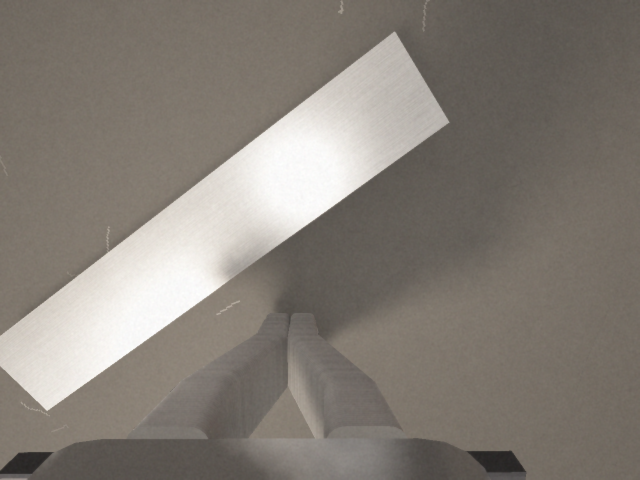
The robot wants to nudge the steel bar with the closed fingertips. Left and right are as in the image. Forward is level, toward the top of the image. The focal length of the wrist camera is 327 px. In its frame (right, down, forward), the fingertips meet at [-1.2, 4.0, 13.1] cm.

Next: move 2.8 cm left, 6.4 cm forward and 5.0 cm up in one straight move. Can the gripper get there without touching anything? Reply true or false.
true

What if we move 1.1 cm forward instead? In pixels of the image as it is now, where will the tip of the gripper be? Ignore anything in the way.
[290, 315]
